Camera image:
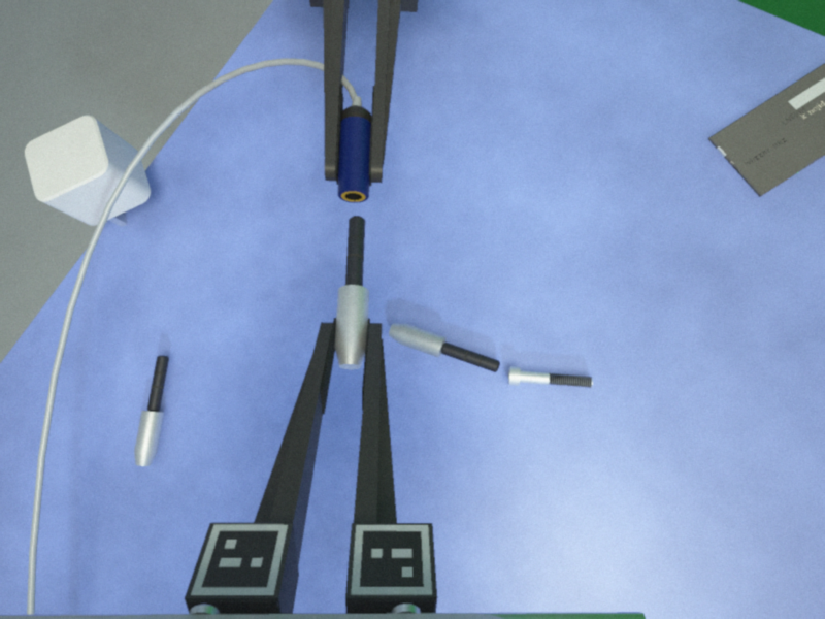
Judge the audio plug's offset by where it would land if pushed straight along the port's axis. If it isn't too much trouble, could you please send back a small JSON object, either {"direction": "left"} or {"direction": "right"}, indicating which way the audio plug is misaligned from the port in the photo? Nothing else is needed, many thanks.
{"direction": "right"}
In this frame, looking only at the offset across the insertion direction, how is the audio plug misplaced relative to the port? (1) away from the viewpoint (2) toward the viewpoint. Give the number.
2
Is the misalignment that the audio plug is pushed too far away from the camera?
No
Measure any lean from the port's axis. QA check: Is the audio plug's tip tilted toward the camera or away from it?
The tip is tilted 8° away from the camera.
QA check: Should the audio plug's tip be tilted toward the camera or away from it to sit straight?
The tip should be tilted 8° toward the camera.
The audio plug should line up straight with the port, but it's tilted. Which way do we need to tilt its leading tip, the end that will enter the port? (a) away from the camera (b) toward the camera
b
